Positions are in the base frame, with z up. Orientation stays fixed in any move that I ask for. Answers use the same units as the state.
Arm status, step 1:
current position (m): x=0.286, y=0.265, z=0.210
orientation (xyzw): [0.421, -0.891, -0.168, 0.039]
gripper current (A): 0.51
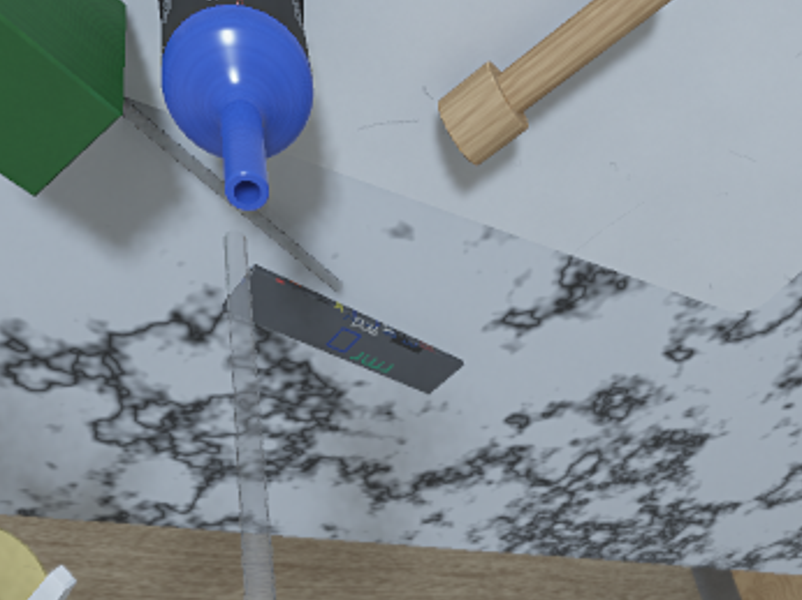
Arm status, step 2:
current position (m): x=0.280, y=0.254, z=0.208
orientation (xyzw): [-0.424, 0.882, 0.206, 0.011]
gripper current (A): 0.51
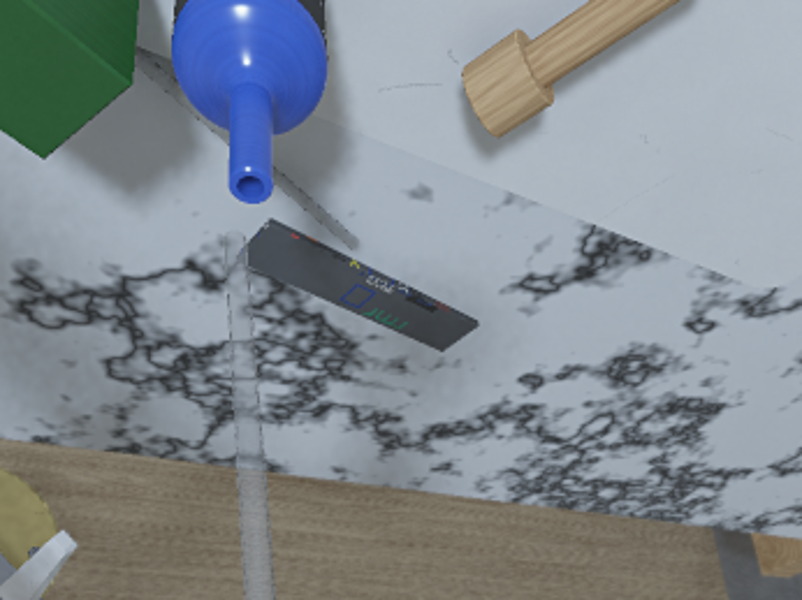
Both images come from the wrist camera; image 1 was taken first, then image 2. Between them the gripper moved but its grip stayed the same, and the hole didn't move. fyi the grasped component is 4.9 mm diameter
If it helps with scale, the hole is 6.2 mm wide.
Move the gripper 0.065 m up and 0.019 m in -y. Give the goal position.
x=0.280, y=0.235, z=0.273
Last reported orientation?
[-0.424, 0.882, 0.206, 0.011]
